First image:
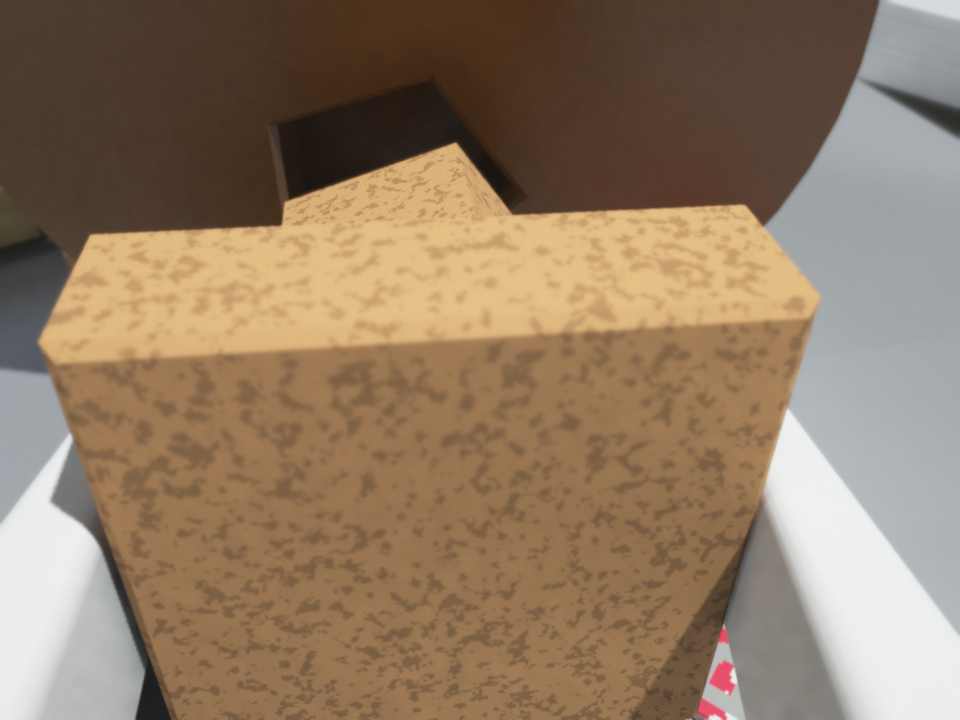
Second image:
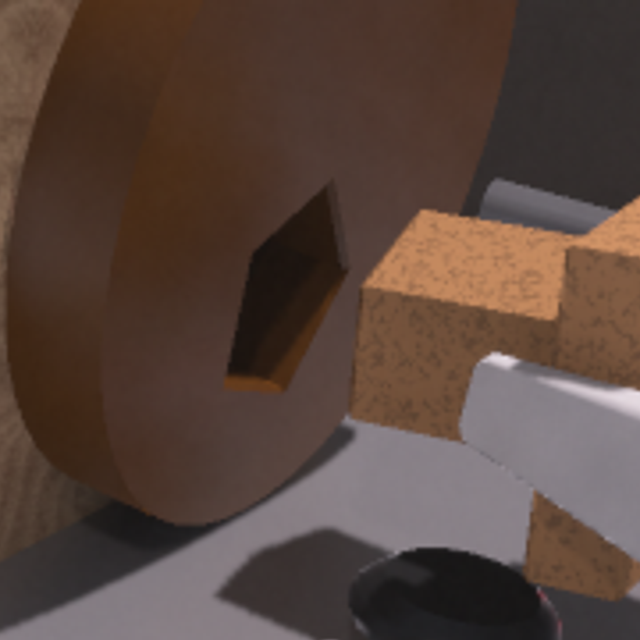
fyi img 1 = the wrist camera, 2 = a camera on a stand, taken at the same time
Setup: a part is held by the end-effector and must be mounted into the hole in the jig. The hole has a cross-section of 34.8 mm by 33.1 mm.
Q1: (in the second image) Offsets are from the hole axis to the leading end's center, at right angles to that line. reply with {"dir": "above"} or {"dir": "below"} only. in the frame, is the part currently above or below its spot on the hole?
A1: {"dir": "above"}
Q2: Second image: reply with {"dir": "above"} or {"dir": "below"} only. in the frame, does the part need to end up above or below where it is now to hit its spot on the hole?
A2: {"dir": "below"}
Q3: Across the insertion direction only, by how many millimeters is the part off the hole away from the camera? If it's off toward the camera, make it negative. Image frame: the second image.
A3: +2.8 mm
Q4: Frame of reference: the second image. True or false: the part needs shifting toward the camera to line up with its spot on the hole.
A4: True
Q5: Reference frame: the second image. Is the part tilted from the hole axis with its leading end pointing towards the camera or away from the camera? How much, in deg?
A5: 1 degree towards
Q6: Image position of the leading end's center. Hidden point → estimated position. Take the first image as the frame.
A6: (411, 268)
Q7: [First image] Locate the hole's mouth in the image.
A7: (391, 197)
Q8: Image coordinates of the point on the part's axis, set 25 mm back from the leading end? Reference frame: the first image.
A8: (426, 390)
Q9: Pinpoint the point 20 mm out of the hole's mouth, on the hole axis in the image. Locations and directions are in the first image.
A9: (385, 289)
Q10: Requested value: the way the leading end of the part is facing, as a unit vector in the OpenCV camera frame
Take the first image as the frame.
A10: [-0.12, -0.59, 0.80]
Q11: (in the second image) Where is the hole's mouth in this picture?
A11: (289, 297)
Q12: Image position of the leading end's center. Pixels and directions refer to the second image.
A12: (389, 325)
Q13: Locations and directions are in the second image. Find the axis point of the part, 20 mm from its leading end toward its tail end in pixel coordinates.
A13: (510, 349)
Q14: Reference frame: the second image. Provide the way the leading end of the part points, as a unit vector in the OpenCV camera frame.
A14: [-0.83, -0.27, 0.48]
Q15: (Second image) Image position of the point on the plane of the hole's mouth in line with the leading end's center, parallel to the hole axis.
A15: (300, 290)
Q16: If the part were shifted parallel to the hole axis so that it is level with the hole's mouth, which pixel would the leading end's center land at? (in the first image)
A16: (414, 195)
